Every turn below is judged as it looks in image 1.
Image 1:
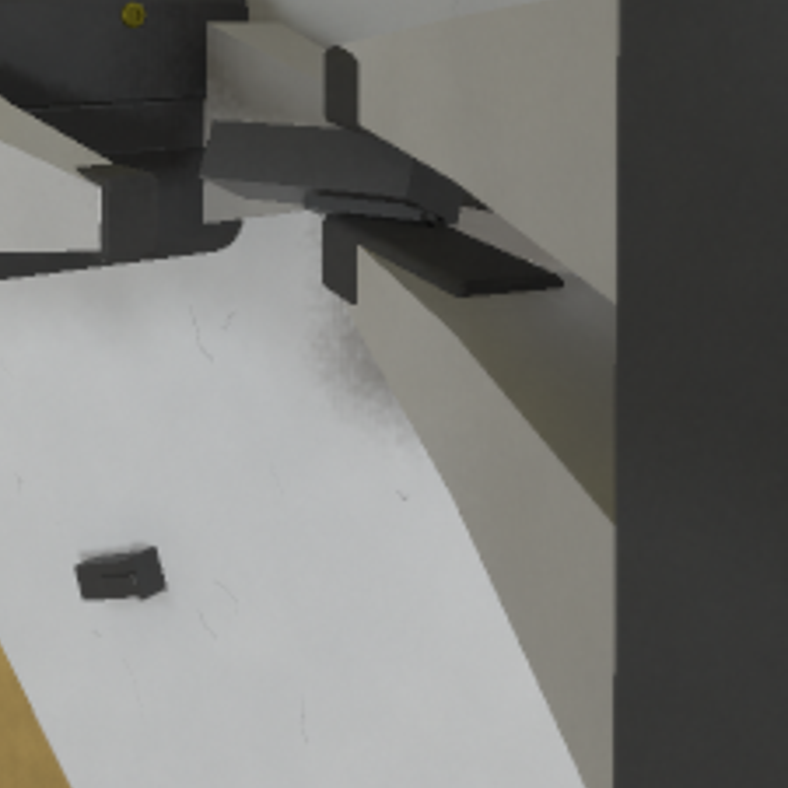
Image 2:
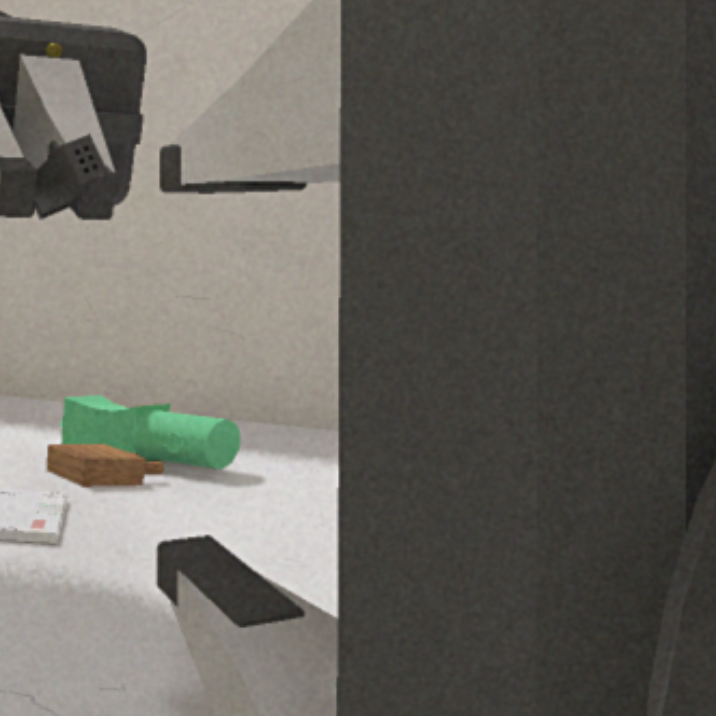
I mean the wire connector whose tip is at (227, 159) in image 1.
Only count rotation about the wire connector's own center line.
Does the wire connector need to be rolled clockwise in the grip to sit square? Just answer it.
no

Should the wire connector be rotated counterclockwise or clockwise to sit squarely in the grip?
counterclockwise
